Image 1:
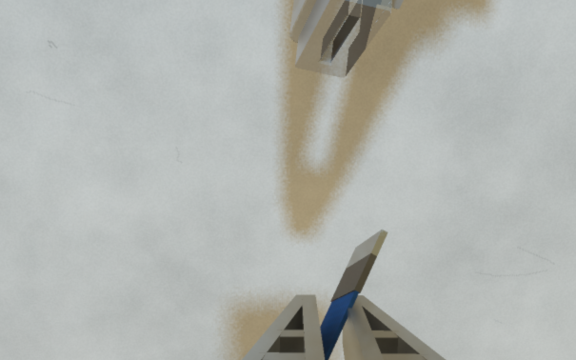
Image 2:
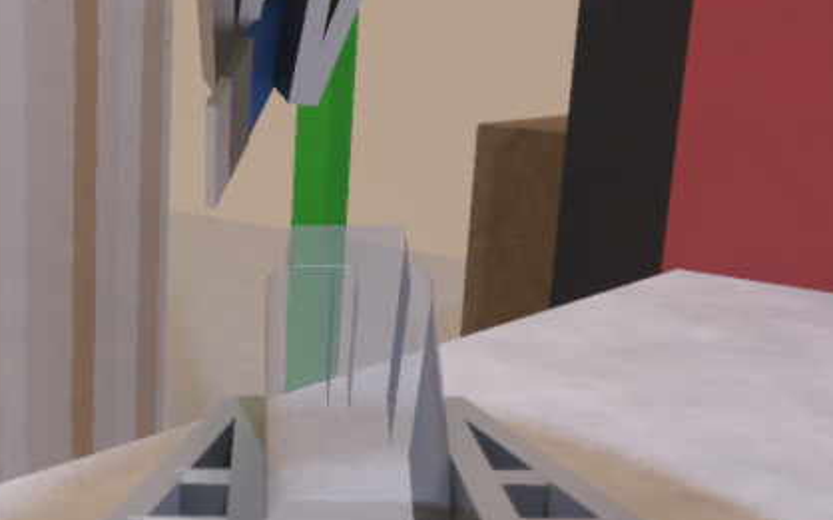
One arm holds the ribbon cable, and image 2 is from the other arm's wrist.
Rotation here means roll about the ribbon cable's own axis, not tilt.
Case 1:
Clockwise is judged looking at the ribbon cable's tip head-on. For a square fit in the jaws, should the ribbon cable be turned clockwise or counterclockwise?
clockwise
